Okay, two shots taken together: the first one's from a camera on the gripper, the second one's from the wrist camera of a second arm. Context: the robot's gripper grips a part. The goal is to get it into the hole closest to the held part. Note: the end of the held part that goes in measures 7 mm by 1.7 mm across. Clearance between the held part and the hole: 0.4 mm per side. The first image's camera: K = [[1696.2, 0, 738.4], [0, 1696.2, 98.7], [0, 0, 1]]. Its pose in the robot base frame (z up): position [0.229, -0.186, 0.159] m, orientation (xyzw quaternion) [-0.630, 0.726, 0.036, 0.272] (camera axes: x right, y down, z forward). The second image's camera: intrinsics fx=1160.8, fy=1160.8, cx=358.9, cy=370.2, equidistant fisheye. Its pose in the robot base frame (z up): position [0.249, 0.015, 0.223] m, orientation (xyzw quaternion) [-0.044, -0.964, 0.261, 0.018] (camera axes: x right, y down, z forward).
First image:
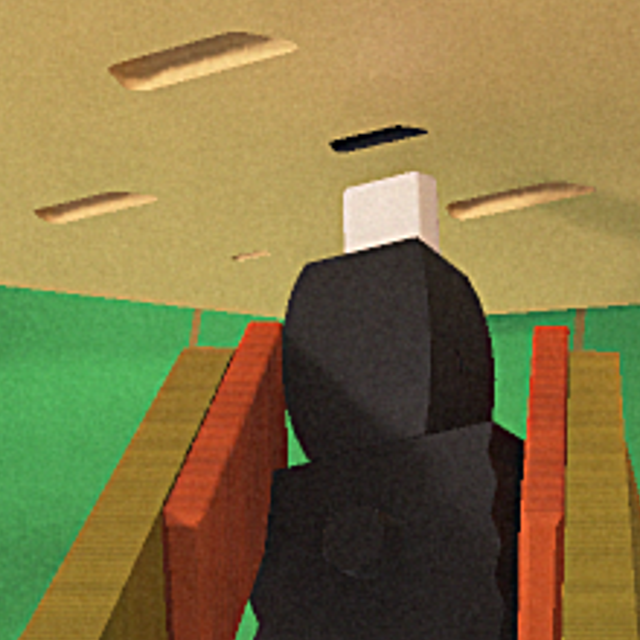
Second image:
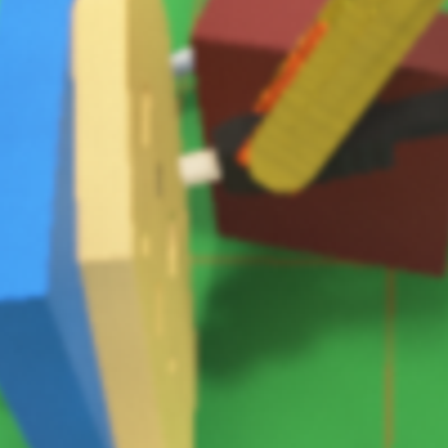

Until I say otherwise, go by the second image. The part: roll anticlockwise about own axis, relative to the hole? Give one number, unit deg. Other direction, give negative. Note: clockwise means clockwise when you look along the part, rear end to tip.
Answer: -10.5
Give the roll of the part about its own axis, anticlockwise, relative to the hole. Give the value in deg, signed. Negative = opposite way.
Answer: -10.5
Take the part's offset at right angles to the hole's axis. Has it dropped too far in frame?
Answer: No
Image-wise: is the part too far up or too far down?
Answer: Too far up
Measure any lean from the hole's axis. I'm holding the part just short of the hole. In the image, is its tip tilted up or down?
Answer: Down
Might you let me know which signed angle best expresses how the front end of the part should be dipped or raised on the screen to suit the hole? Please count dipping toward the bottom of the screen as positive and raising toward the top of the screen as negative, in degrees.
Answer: -8.8°
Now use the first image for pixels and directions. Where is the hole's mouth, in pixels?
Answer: (374, 138)
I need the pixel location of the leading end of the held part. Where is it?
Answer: (385, 184)
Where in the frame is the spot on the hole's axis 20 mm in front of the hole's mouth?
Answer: (368, 423)
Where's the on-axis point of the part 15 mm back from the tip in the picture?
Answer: (392, 392)
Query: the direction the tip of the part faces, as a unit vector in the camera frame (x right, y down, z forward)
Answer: [-0.13, -0.87, 0.47]
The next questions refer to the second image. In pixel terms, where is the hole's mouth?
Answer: (160, 181)
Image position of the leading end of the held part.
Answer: (181, 170)
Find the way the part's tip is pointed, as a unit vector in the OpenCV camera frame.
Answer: [-0.97, 0.23, -0.04]
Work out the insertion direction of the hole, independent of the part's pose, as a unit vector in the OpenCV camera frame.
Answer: [-1.00, 0.08, -0.06]
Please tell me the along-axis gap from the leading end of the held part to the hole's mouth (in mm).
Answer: 3.9
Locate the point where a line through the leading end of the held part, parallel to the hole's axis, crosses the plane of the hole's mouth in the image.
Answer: (159, 172)
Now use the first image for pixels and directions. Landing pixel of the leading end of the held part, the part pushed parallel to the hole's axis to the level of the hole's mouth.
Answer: (386, 131)
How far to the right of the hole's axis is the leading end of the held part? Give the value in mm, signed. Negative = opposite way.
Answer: 0.8
